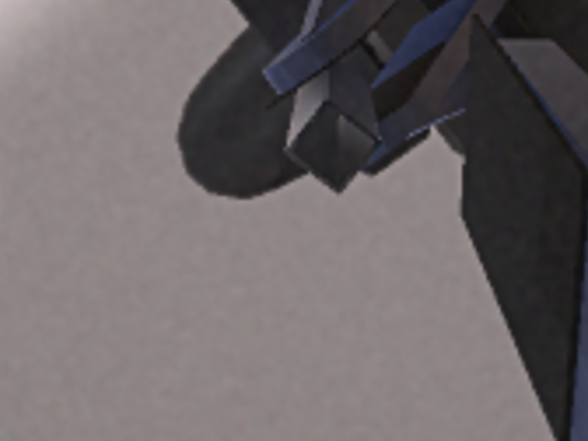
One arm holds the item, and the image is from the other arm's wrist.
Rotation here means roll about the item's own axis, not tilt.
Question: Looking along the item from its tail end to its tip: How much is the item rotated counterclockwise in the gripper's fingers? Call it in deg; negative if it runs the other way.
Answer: -15
